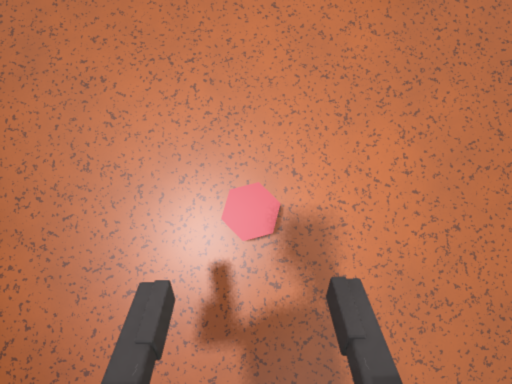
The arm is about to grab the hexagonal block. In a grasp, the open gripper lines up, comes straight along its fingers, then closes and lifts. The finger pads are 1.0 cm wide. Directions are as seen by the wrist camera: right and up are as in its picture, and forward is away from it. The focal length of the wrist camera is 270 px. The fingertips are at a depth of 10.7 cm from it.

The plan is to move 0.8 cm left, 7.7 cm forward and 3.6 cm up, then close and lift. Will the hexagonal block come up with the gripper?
Yes.
